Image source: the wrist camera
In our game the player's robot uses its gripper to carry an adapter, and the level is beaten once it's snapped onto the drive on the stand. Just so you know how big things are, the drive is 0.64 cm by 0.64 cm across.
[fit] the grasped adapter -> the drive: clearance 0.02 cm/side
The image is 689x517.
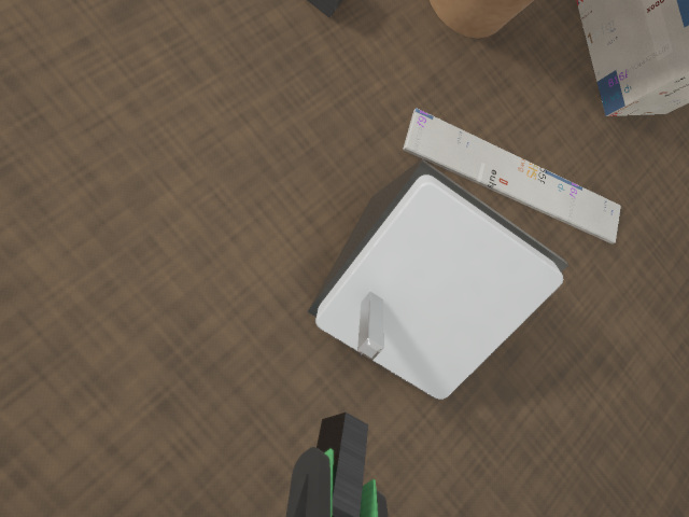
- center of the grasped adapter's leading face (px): [344, 430]
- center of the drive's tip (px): [370, 352]
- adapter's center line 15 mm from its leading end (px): [338, 475]
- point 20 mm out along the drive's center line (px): [368, 393]
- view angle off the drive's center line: 36°
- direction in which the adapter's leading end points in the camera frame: [0.11, -0.48, 0.87]
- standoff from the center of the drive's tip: 26.1 mm
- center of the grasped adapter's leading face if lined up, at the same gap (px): [368, 407]
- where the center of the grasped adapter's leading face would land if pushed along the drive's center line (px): [349, 372]

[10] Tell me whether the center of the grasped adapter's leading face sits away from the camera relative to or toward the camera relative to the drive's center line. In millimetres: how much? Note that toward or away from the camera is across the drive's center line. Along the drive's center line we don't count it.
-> 8.9 mm away

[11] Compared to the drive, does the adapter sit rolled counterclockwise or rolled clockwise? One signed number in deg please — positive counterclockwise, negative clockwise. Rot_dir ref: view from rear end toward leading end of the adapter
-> 1

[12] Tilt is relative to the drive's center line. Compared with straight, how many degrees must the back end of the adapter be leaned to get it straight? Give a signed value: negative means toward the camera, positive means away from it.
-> -3°

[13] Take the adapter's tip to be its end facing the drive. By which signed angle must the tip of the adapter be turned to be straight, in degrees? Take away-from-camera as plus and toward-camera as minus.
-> +3°

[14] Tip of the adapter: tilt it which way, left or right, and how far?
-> 3° to the left
